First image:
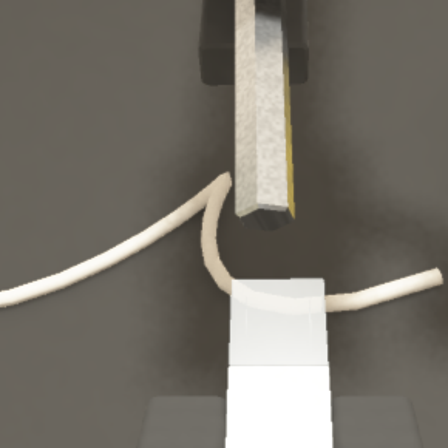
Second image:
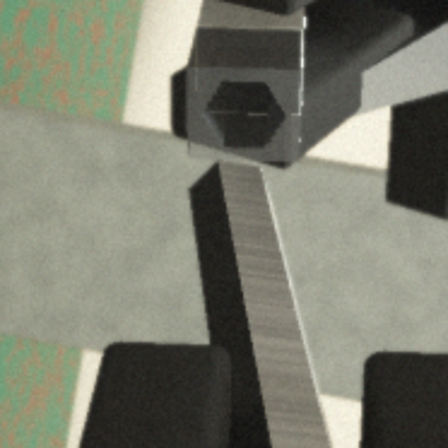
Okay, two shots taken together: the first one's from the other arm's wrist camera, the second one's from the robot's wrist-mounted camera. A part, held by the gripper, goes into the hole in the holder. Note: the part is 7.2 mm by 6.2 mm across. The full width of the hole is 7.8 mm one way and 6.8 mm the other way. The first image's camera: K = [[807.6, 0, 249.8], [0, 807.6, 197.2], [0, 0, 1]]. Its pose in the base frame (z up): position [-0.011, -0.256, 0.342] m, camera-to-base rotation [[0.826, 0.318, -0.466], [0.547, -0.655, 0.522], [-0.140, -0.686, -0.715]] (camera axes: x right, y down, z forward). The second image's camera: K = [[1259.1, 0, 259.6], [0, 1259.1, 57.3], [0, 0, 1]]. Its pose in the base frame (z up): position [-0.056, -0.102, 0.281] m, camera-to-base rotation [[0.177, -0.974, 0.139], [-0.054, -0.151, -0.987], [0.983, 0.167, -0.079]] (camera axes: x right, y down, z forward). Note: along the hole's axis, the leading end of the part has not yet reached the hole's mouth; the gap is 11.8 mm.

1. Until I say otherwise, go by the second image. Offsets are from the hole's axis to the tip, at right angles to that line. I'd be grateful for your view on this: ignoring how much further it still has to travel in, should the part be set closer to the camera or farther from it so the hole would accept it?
closer

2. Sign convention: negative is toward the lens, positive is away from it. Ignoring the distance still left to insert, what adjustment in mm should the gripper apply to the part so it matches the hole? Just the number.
-1

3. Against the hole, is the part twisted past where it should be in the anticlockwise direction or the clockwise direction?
clockwise

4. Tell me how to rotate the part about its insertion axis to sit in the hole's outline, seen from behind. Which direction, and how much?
Counterclockwise, 13 degrees

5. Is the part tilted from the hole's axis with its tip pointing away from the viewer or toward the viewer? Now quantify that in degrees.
0°

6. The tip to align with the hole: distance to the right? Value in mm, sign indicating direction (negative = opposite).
0

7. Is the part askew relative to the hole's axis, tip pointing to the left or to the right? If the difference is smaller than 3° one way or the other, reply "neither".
left

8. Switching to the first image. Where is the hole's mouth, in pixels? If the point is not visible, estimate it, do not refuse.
(277, 305)

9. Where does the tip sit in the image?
(265, 220)

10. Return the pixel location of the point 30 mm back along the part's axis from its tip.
(261, 22)

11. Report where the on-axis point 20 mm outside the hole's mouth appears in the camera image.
(276, 164)

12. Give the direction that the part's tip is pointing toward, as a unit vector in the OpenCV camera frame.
[0.01, 0.88, -0.48]

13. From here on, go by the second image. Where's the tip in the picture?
(229, 192)

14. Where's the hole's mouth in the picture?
(243, 115)

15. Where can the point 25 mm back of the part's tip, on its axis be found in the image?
(268, 387)

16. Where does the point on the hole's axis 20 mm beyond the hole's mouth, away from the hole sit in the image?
(229, 230)

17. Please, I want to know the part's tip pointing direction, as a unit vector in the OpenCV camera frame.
[-0.12, -0.42, 0.90]

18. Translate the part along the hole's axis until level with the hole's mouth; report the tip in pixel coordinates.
(238, 128)

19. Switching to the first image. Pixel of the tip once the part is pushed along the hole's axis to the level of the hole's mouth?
(265, 307)
